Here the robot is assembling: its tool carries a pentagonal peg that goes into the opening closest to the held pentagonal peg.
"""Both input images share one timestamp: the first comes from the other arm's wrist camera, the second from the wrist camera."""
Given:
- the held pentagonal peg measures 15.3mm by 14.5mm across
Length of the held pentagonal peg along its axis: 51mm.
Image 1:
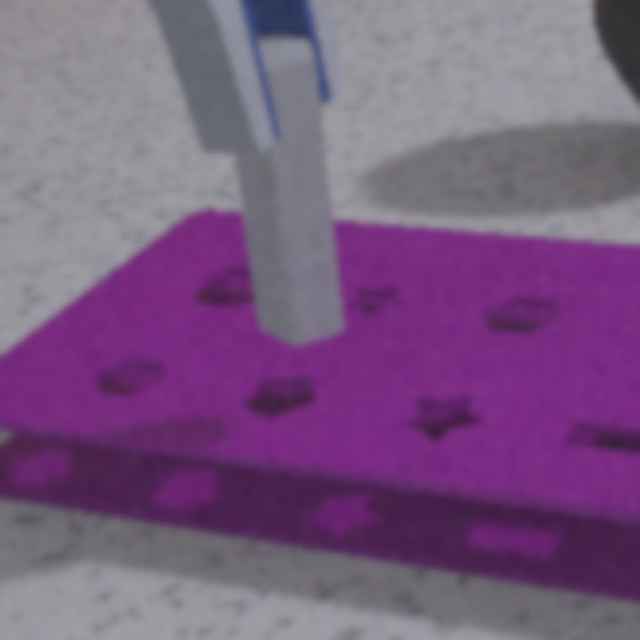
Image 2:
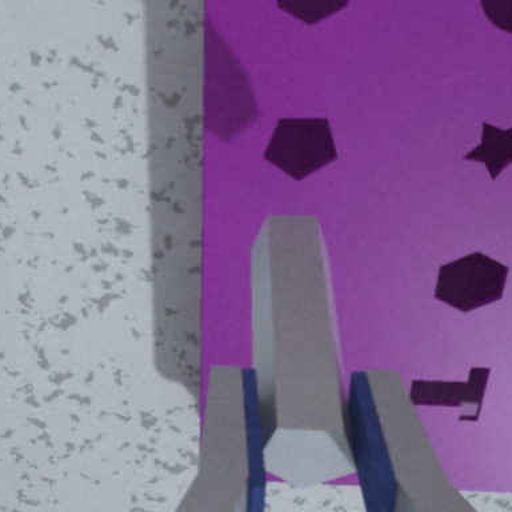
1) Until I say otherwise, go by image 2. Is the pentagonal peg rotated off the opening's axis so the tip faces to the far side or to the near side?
near side

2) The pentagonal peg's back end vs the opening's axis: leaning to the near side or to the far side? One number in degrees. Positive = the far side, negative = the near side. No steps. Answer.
+6

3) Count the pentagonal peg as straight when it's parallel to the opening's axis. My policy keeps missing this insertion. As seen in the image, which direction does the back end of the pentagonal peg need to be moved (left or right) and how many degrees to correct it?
Right, 3 degrees

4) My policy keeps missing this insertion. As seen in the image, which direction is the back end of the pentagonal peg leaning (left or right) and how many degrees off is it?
Left, 3 degrees

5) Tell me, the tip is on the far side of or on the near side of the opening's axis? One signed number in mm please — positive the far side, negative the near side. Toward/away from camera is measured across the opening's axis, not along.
+10.6

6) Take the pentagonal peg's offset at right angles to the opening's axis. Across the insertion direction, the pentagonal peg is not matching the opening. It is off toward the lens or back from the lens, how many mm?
Back from the lens, 10.6 mm.
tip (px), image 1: (304, 322)
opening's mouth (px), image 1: (278, 396)
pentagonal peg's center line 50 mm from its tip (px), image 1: (271, 57)
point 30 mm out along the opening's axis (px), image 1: (246, 255)
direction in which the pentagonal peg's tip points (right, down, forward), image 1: [-0.02, 0.79, 0.61]
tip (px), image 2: (290, 241)
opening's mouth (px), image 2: (301, 147)
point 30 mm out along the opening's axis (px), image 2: (316, 222)
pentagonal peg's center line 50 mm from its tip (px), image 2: (306, 453)
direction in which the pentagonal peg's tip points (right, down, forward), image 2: [0.11, -0.59, 0.80]
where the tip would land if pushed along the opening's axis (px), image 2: (282, 193)
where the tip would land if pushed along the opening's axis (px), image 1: (323, 411)
